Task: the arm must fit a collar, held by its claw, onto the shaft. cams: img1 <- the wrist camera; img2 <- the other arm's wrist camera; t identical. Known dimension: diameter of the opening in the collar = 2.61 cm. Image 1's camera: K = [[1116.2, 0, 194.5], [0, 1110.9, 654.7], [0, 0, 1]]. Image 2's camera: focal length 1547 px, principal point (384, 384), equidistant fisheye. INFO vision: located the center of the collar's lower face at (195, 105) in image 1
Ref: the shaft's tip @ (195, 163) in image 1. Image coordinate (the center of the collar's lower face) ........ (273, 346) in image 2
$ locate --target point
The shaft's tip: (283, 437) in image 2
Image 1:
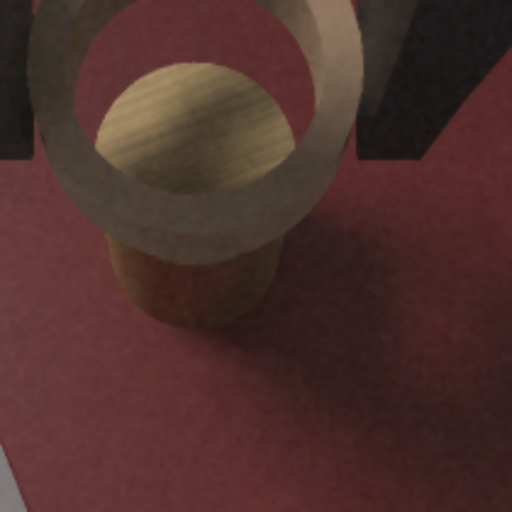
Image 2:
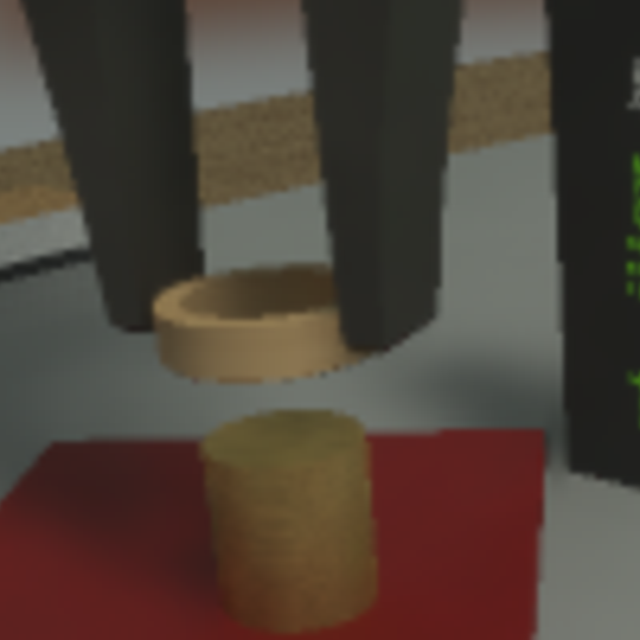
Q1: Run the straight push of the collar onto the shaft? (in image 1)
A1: Yes. It's lined up and straight, so slide it straight on.
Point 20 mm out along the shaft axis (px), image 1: (195, 78)
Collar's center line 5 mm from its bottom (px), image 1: (195, 81)
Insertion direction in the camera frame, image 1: [0.00, 0.00, 1.00]
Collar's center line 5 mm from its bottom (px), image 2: (270, 313)
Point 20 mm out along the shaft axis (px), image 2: (270, 309)
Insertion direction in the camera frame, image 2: [0.08, 0.94, 0.32]
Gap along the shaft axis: 14.3 mm
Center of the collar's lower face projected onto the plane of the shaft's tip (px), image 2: (283, 437)
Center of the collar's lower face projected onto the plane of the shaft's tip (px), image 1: (195, 163)
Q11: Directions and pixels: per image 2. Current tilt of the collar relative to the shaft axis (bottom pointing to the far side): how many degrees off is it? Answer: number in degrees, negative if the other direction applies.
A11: 0
